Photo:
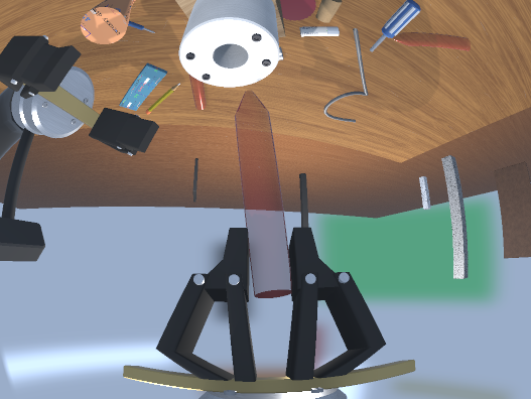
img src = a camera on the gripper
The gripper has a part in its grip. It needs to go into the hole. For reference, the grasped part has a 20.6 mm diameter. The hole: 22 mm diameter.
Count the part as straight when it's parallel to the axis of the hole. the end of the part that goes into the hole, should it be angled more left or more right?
right

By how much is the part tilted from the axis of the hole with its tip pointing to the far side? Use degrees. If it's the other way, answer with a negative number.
-2

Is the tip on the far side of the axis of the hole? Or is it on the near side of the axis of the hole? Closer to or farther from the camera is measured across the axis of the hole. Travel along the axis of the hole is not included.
Far side

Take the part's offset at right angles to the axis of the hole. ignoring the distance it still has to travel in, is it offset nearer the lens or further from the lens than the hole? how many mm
further from the lens, 14 mm
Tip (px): [248, 92]
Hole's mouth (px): [230, 56]
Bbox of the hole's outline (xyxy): [212, 43, 248, 68]
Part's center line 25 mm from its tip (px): [253, 124]
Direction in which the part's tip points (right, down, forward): [-0.12, -0.99, 0.04]
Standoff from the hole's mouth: 19 mm
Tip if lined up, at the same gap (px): [228, 76]
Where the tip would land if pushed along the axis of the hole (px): [249, 72]
